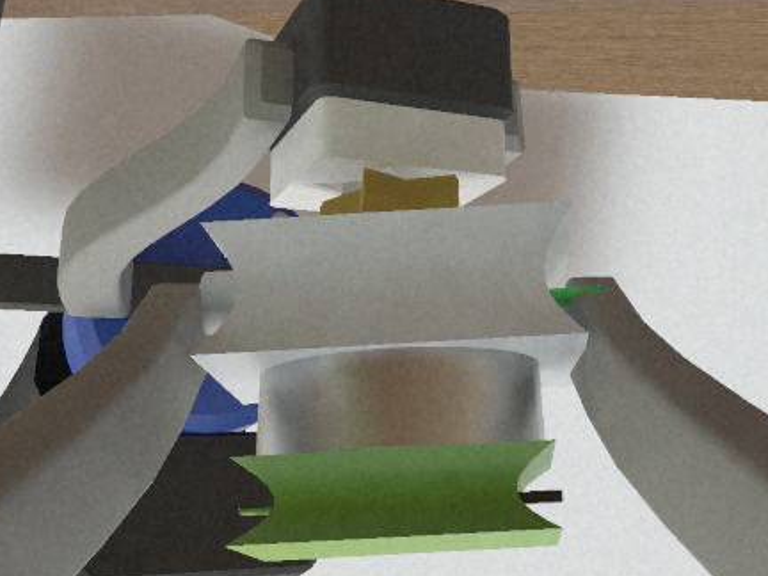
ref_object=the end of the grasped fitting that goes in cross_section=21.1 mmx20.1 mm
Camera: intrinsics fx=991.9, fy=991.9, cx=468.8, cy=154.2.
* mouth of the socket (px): [384, 192]
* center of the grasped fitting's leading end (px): [397, 196]
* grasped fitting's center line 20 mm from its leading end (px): [399, 333]
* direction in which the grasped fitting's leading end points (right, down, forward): [-0.05, -0.89, 0.45]
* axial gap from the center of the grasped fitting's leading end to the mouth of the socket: 0.004 m
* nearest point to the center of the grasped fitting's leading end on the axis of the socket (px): [384, 219]
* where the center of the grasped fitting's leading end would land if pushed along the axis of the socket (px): [397, 168]
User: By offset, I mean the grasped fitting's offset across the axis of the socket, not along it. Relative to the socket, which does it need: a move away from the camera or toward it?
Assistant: away
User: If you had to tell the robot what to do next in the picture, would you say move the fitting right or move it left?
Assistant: I'd say move it left.
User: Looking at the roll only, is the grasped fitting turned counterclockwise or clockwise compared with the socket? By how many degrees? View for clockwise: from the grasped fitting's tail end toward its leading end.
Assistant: 28° counterclockwise
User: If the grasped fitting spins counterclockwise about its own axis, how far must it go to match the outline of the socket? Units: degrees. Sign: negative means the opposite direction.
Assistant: -28
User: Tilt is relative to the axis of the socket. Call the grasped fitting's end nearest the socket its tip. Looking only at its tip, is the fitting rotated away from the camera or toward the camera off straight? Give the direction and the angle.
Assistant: Away from the camera, 9°
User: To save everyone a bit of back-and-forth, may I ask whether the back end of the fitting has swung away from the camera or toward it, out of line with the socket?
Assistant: Toward
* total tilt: 9°
